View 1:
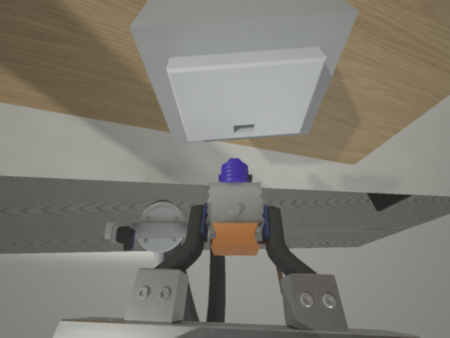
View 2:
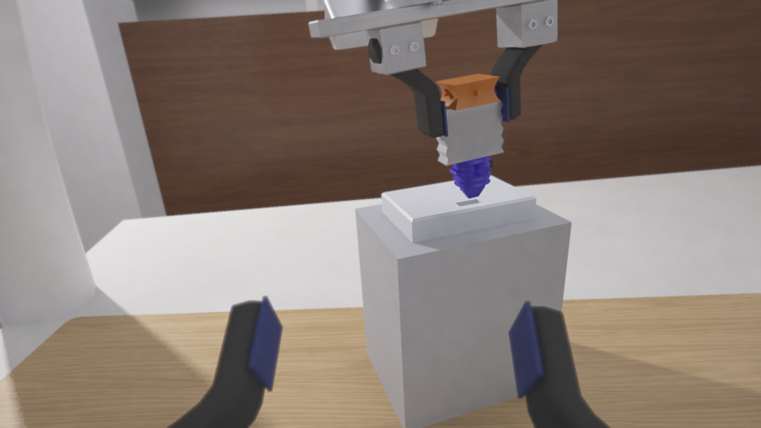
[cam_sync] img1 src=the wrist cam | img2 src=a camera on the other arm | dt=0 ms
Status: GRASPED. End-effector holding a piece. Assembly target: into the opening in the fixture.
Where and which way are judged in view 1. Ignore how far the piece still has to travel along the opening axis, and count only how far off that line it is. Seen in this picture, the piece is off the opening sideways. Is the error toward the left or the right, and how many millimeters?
Toward the left, 8.4 mm
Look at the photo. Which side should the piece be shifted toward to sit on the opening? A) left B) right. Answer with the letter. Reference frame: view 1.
B
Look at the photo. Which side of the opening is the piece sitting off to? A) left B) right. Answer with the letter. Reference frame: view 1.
A
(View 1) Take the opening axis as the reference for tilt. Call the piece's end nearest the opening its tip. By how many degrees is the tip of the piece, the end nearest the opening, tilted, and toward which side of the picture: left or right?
4° to the right
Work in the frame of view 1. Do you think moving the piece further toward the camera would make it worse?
No
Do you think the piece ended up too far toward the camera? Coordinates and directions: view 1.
No
